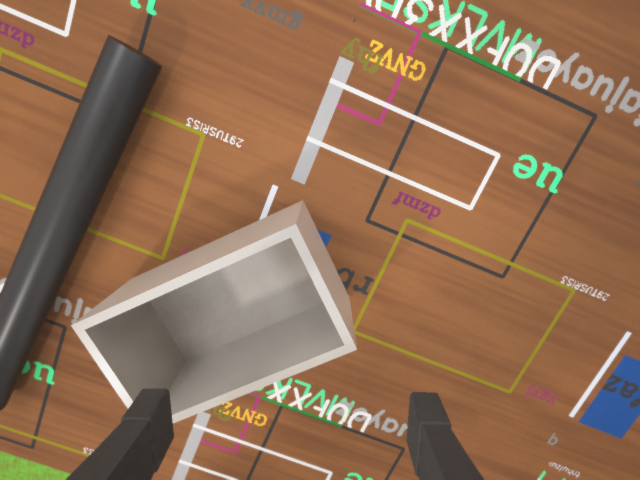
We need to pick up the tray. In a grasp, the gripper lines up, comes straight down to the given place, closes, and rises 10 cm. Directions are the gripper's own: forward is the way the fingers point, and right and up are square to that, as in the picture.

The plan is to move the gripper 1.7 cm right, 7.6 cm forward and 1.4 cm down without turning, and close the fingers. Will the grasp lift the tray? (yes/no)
no

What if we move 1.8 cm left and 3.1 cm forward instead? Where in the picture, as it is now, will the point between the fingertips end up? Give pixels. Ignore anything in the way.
[250, 360]

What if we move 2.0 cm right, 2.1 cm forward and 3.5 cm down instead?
[345, 453]

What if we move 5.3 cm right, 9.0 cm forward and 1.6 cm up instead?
[403, 274]

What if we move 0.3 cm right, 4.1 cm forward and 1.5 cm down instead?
[304, 379]

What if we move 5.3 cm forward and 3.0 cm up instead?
[299, 272]

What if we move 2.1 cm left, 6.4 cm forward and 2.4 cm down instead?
[257, 366]

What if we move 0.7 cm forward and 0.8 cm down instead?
[291, 422]
